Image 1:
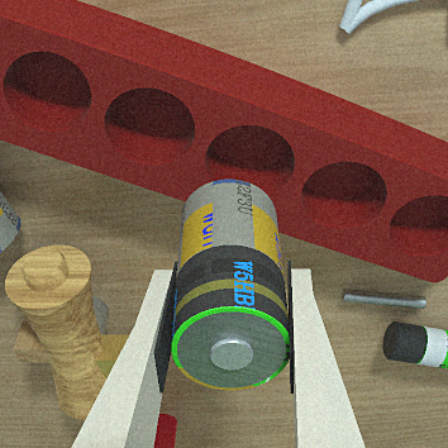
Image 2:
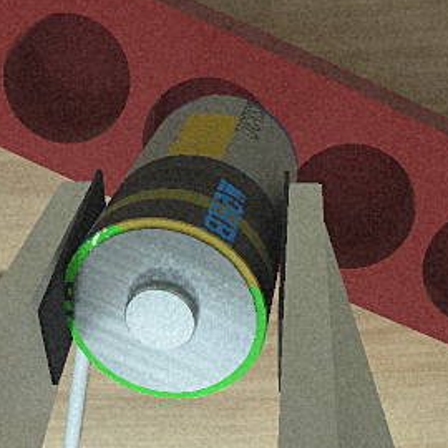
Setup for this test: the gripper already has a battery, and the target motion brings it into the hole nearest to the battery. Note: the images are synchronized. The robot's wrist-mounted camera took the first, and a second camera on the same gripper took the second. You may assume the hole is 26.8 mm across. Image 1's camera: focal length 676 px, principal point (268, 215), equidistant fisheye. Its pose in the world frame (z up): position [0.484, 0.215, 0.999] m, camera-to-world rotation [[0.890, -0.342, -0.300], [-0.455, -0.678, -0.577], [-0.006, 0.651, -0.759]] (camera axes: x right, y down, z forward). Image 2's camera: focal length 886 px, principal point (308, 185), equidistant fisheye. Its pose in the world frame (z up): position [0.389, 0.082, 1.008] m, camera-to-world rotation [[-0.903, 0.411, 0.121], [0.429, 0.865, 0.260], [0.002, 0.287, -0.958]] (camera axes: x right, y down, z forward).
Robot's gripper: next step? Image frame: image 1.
Swing the battery's back end 3° left and 6° away from the camera, pivoting on its leading end. Move the battery 5.0 mm right and 2.3 mm towards the camera. Then push it straight in.
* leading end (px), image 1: (228, 219)
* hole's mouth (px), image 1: (249, 162)
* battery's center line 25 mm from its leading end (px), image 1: (229, 277)
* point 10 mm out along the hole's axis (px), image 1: (249, 183)
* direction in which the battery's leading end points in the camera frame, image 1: [-0.06, -0.57, 0.82]
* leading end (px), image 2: (223, 166)
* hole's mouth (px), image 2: (208, 143)
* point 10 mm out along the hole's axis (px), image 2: (202, 156)
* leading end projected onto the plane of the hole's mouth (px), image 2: (233, 134)
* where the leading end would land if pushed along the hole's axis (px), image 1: (232, 167)
